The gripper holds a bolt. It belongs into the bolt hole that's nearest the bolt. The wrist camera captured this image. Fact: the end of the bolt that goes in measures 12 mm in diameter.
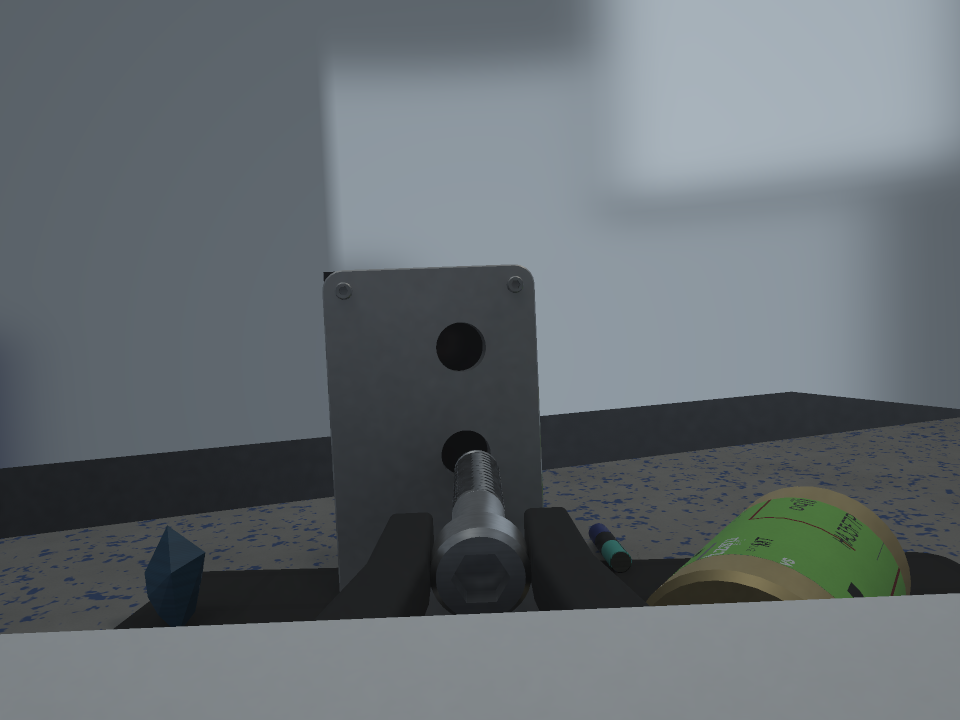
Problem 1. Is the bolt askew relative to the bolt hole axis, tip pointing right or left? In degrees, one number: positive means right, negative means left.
7

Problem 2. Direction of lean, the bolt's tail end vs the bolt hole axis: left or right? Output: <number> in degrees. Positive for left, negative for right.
7

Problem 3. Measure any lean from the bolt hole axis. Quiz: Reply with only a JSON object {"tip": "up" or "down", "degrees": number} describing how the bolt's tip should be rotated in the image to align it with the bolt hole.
{"tip": "down", "degrees": 8}

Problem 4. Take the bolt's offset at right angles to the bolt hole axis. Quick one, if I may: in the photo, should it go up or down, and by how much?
Up, 3.1 mm

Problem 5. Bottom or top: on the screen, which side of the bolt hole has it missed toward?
bottom

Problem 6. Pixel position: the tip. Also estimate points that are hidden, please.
(476, 470)

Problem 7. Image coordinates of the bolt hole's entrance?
(466, 454)

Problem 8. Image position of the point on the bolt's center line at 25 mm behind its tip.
(478, 509)

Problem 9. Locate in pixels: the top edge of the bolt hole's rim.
(466, 430)

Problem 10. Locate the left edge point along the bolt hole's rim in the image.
(441, 455)

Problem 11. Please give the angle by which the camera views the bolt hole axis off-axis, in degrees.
13

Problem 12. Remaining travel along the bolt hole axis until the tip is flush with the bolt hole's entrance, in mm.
Can't tell exactly when looking along the axis: roughly 0 to 17 mm. A look from the side would help.

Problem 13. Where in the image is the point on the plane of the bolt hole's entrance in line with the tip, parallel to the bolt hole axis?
(473, 466)
